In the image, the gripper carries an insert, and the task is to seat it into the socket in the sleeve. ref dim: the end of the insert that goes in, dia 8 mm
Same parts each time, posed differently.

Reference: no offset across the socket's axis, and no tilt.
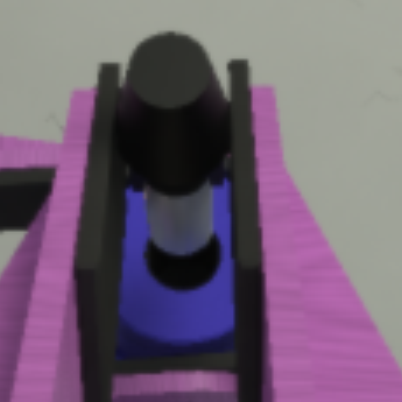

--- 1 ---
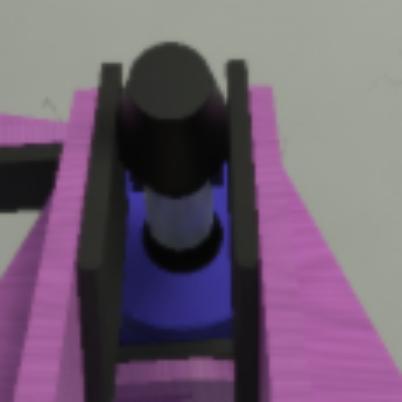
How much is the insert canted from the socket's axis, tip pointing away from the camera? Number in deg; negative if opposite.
2.4

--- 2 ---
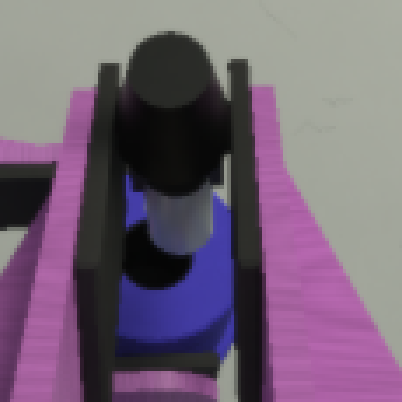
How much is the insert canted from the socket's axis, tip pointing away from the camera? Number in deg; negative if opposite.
3.2

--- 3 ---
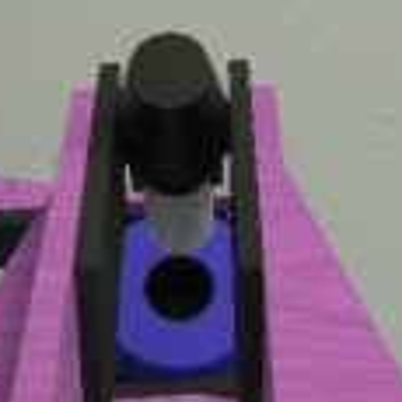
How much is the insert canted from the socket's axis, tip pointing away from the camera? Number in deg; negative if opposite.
1.7
